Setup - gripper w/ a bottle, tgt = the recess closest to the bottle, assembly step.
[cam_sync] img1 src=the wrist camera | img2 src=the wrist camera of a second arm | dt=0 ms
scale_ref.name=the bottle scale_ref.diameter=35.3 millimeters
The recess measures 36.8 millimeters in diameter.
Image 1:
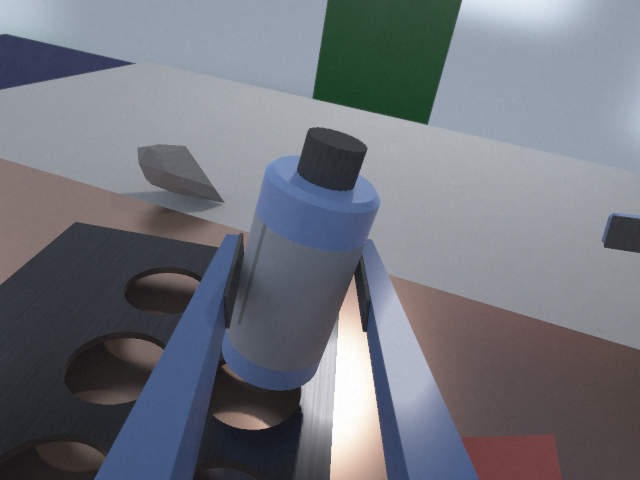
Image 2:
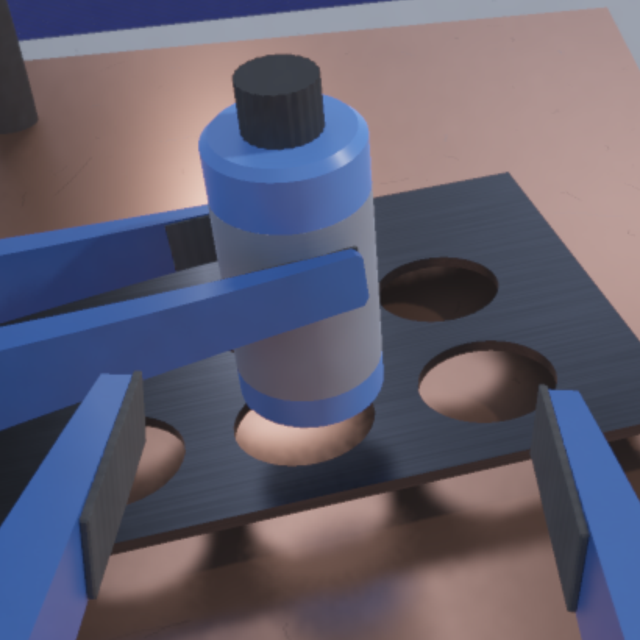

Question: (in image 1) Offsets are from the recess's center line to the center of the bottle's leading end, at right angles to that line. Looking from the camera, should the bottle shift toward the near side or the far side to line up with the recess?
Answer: Near side
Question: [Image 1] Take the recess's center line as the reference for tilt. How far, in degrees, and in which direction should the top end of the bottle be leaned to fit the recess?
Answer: 7° to the left
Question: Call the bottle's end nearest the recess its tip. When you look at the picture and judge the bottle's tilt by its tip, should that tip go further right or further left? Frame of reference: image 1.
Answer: The tip should go further right.
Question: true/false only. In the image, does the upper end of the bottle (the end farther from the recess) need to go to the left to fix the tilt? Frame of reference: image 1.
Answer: true
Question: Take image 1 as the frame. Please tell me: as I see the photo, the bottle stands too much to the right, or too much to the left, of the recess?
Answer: Too much to the right
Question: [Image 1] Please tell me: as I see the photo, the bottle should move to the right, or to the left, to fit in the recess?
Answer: To the left
